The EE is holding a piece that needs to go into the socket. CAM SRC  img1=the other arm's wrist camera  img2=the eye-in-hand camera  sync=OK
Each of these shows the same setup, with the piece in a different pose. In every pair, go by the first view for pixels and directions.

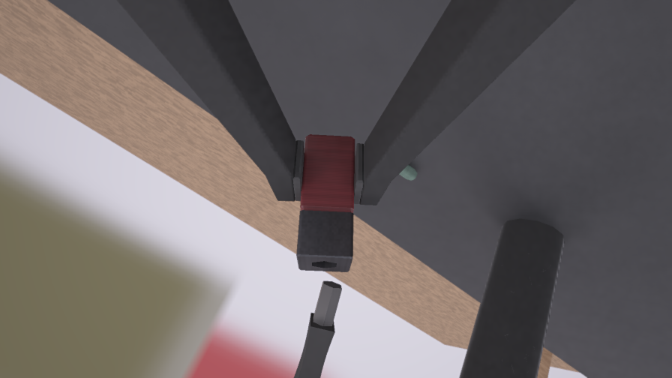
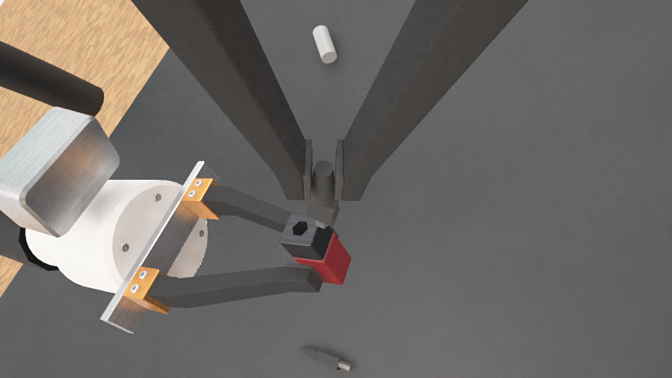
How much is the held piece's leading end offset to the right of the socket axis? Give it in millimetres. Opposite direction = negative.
2.7
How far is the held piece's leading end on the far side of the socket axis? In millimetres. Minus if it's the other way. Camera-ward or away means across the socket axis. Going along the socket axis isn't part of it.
11.5
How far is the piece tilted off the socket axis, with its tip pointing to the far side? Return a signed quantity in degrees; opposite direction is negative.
-29
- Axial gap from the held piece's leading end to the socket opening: 3.0 mm

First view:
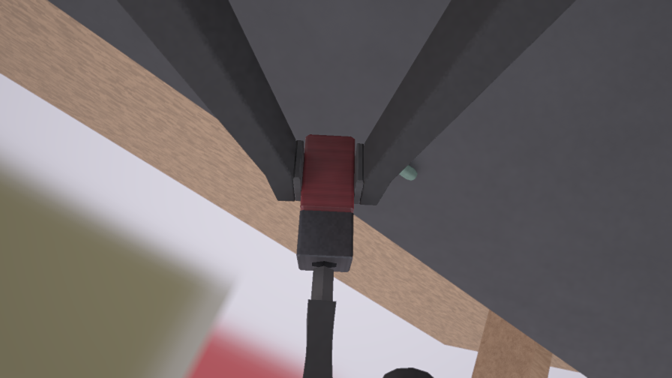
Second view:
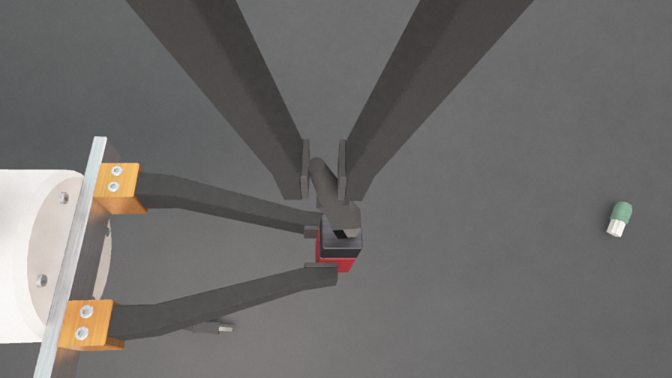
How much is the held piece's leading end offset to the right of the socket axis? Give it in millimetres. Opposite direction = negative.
-0.2
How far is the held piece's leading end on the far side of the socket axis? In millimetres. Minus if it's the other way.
3.8
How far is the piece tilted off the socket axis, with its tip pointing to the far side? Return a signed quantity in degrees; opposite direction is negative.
19
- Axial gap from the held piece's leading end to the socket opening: 1.2 mm

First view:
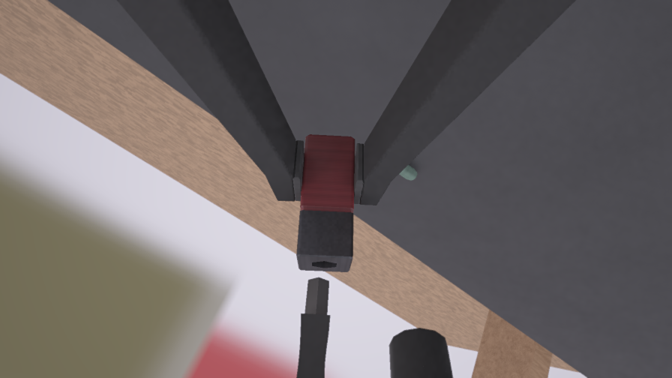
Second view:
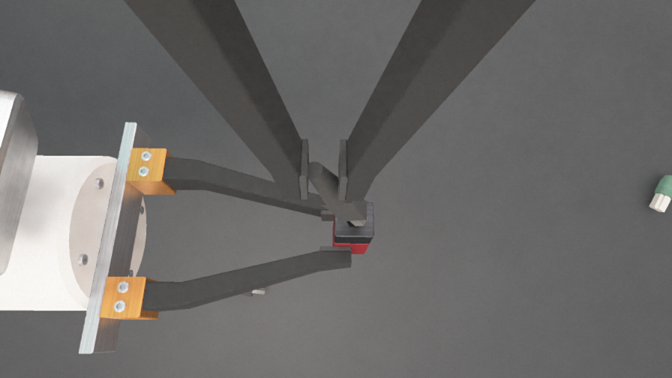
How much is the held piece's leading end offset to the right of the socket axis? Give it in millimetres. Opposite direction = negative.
-1.3
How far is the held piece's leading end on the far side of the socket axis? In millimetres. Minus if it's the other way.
1.7
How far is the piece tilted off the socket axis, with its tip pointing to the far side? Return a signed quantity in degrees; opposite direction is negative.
18
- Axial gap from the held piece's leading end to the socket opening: 4.9 mm
